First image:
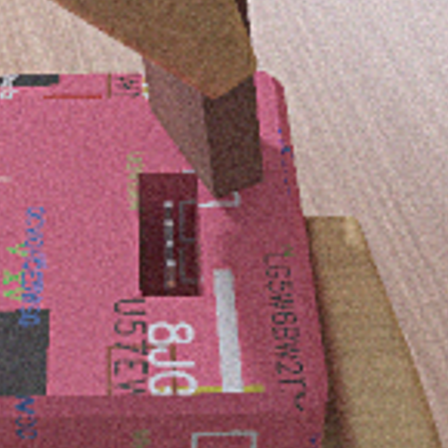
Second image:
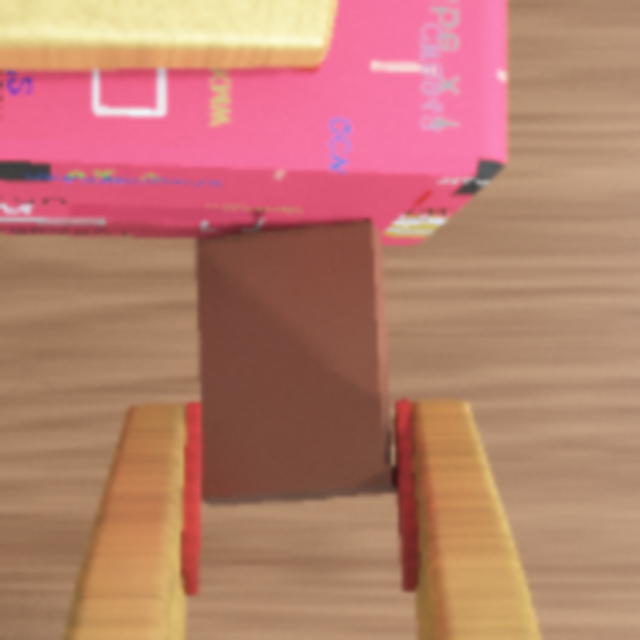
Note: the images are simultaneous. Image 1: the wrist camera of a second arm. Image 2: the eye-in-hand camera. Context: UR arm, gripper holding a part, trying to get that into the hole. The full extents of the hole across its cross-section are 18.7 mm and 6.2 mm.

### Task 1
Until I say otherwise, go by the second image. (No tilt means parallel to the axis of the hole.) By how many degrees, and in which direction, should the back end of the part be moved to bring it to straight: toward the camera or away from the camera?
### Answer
7°, away from the camera

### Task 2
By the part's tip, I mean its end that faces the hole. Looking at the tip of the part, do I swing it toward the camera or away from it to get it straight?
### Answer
Toward

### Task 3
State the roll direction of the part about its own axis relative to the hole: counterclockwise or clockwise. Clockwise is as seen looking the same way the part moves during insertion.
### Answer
Counterclockwise

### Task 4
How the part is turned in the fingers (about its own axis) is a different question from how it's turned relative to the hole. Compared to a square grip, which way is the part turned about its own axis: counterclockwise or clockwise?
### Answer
Counterclockwise

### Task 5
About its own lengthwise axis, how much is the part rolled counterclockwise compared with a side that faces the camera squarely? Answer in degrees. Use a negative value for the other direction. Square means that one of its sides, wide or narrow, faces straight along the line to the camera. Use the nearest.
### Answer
12

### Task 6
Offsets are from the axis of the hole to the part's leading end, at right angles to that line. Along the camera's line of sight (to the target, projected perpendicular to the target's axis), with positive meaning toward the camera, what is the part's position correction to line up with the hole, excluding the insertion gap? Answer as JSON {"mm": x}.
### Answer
{"mm": 5}

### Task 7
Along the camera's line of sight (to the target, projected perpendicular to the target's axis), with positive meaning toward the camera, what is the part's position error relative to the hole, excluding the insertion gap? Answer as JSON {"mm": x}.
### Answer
{"mm": -5}
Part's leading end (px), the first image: (205, 146)
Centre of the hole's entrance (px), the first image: (169, 231)
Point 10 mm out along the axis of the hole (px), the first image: (170, 151)
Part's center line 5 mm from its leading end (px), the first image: (200, 107)
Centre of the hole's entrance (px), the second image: (166, 213)
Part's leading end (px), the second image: (288, 234)
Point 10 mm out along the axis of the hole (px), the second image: (166, 316)
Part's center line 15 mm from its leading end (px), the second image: (294, 380)
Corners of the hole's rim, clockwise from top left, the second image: (68, 203), (266, 209), (259, 222), (69, 217)
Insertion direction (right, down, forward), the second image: [0.00, -1.00, -0.01]
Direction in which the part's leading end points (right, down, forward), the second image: [-0.04, -0.99, 0.11]
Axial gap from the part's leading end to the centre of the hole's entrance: 1 mm
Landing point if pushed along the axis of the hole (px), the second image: (288, 225)
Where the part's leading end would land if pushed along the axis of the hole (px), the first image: (205, 153)

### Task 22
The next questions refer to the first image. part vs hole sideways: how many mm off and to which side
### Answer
3 mm, right

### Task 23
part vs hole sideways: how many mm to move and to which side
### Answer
3 mm, left
